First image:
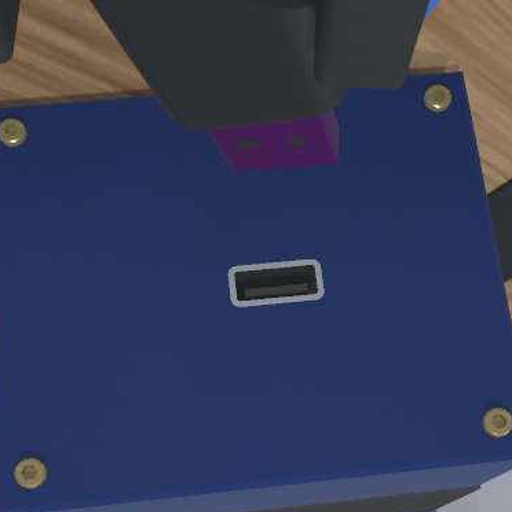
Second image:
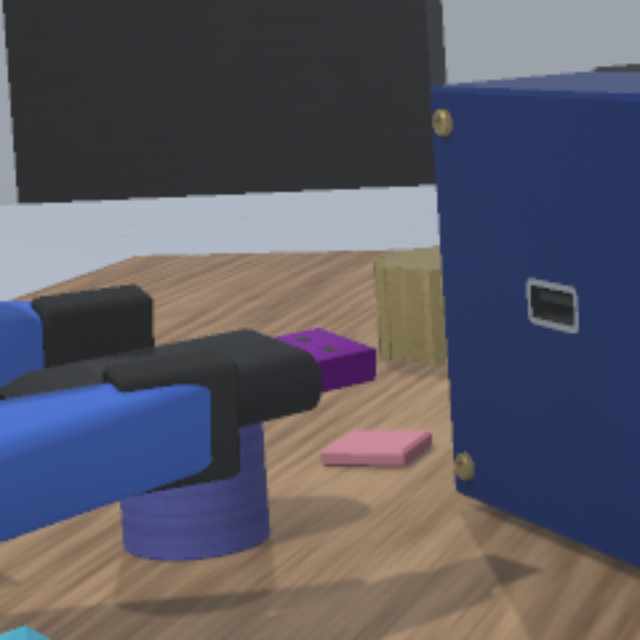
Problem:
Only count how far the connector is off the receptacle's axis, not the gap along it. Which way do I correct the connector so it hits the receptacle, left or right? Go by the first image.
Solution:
right

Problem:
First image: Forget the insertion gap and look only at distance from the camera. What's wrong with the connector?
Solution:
Too far from the camera.

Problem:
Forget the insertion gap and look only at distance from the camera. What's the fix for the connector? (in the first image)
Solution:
Move it toward the camera.

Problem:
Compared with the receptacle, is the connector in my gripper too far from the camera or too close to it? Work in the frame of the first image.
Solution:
It's too far from the camera.

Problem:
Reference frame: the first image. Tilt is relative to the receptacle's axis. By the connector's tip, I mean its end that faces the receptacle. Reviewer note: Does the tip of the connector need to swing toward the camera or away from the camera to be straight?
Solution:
The tip needs to swing 4° toward the camera.

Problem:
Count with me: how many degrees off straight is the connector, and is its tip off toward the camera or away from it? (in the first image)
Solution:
4 degrees, away from the camera.

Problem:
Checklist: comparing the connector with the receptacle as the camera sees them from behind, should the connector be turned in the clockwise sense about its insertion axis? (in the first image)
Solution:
No

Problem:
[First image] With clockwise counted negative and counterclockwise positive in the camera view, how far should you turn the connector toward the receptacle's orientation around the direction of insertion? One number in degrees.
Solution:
+9°

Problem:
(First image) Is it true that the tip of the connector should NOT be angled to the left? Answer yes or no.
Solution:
no
